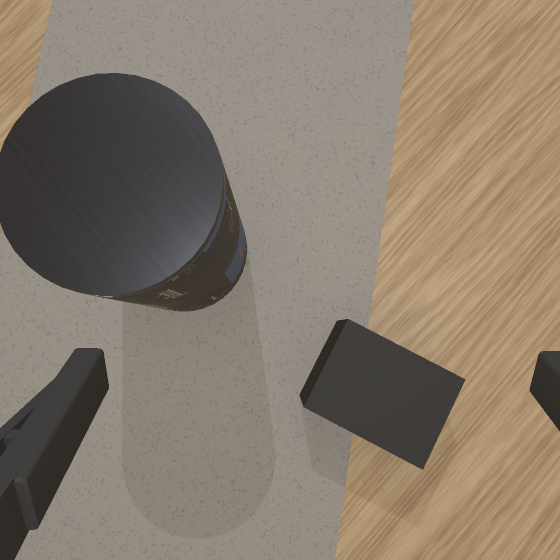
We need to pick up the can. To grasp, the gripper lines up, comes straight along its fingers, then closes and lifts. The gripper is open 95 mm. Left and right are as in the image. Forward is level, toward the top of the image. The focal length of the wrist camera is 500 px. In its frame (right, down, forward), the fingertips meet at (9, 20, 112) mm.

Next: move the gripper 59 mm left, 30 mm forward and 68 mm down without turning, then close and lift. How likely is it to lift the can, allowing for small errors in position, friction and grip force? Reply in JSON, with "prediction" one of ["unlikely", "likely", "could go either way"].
{"prediction": "could go either way"}

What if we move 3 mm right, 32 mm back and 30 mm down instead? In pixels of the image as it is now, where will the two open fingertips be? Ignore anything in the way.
(149, 476) and (493, 478)

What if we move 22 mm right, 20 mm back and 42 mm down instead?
(223, 424) and (537, 426)

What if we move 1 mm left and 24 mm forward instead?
(106, 260) and (522, 263)
